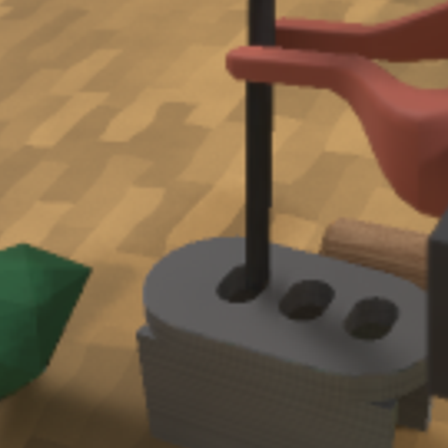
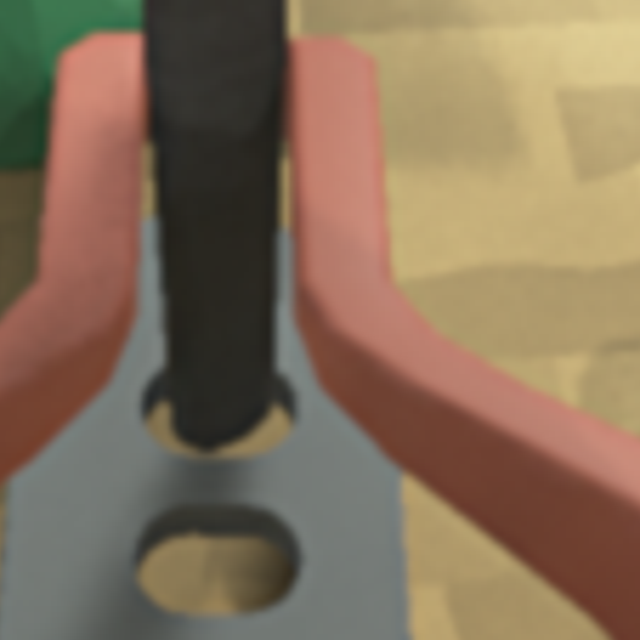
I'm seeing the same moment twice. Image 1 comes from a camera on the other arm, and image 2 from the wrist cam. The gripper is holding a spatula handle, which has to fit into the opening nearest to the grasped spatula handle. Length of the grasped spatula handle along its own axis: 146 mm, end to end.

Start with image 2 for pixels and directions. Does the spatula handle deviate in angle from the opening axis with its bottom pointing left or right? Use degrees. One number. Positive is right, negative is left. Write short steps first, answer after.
Bottom at (222, 432)
50 mm back along its center line: (217, 79)
If it were straight, that would be at (229, 51)
The difference has a component of 12.2 px left
At about 16.85 px/mm, that's 12.2 / 16.85 = 0.7 mm
Its back end leans asin(0.7 / 50) = 1° that way, so its bottom points right
Final answer: 1
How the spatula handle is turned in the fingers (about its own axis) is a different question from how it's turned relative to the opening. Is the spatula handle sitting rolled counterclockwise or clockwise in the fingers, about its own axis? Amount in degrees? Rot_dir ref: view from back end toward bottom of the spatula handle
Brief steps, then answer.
Across its bottom, its midline runs from (193, 445) to (252, 419)
Square in the fingers, that would run from (190, 432) to (255, 432)
So it's rolled about 25° counterclockwise
Final answer: Counterclockwise, 25 deg
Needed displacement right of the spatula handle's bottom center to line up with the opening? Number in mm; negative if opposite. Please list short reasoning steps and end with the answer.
Bottom at (222, 432), opening at (219, 405)
Gap along the axis ≈ 0.6 mm
Pushed straight in, it lands at (222, 436)
Its miss has a component of 4.2 px right
Scale that way ≈ 12.08 px/mm
Offset = 4.2 / 12.08 = 0.3 mm
Final answer: -0.3
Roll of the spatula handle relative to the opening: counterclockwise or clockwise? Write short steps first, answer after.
Across its bottom, its midline runs from (193, 445) to (252, 419)
Matched to the opening, that would run from (190, 432) to (255, 432)
So it's rolled about 25° counterclockwise
Final answer: Counterclockwise
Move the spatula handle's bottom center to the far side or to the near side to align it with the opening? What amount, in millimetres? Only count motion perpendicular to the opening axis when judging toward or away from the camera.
Far side, 2.7 mm
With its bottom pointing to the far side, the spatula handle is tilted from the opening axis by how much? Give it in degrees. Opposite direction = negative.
2
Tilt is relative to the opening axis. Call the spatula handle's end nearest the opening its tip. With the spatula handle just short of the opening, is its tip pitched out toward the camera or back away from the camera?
Back away from the camera
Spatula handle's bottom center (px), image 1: (258, 282)
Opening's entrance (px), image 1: (244, 282)
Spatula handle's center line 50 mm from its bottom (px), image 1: (261, 46)
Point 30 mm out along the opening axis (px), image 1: (239, 147)
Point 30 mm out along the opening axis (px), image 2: (221, 205)
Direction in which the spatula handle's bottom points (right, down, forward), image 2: [0.01, 0.61, 0.79]
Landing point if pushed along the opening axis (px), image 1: (258, 285)
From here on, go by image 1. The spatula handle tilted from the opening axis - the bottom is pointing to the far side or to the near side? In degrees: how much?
Far side, 2 deg
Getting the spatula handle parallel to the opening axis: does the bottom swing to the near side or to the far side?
Near side
